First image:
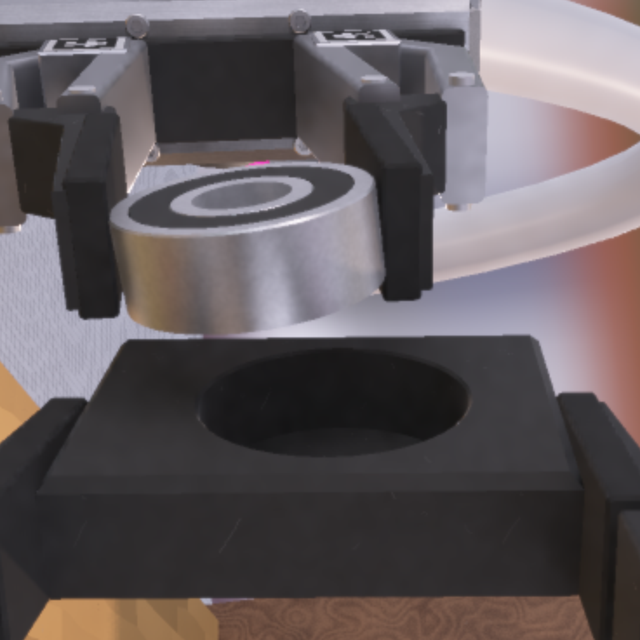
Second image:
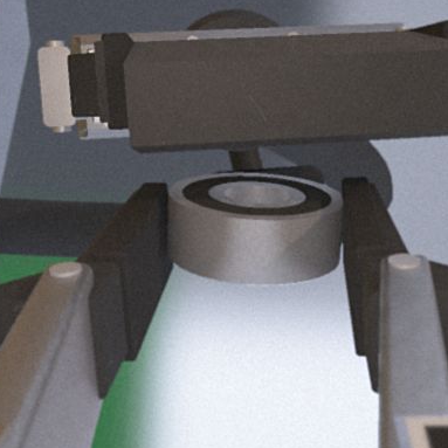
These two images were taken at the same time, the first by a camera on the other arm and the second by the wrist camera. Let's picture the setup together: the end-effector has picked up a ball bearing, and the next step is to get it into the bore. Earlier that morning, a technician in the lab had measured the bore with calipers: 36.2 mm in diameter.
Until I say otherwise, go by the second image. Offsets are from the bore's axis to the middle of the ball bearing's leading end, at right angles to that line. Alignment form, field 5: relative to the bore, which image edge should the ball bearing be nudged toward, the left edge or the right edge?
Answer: Right edge

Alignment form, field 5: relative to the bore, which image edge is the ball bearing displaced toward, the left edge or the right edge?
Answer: Left edge

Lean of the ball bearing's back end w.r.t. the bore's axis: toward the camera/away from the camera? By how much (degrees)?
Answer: 0.1° away

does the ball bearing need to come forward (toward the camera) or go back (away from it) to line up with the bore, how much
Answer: back, 10.0 mm

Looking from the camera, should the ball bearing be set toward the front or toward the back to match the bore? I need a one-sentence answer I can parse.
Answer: It should be set toward the back.
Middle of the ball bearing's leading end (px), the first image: [256, 287]
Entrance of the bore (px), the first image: [333, 397]
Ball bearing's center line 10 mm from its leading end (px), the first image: [244, 215]
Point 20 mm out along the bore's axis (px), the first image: [328, 251]
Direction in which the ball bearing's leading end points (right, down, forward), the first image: [0.11, 0.90, 0.43]
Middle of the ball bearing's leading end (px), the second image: [257, 194]
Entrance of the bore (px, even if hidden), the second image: [300, 121]
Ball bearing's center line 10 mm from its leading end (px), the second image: [254, 241]
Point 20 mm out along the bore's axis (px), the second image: [303, 213]
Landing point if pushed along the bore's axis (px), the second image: [254, 132]
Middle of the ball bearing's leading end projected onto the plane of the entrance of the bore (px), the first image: [261, 373]
